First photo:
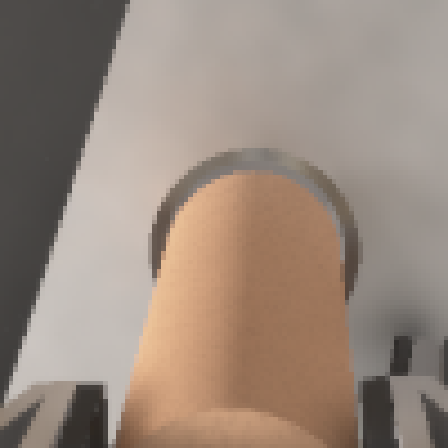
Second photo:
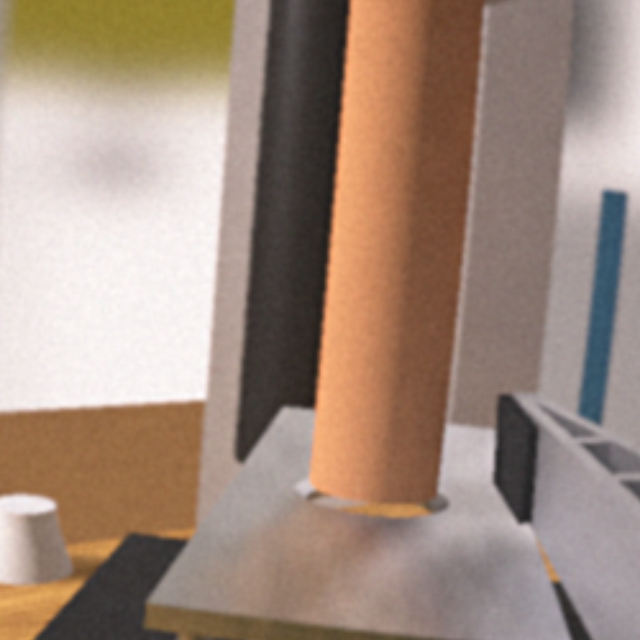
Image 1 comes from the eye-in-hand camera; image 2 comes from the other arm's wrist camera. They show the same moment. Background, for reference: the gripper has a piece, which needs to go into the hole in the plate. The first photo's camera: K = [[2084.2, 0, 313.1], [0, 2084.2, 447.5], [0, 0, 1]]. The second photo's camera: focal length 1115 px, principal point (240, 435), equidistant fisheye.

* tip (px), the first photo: (253, 257)
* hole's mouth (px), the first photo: (255, 252)
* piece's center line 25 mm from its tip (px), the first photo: (249, 305)
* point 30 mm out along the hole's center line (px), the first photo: (250, 309)
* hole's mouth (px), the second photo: (372, 494)
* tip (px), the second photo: (373, 486)
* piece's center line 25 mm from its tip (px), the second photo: (388, 344)
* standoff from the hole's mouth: 1 mm
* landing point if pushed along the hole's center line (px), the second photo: (372, 495)
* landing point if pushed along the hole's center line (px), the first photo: (253, 255)
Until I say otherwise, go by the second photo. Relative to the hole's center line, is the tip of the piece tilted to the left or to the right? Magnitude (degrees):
0°
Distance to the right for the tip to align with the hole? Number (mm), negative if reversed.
0
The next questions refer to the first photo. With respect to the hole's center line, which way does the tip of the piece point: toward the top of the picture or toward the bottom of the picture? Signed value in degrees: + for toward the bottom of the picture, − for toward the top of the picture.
0
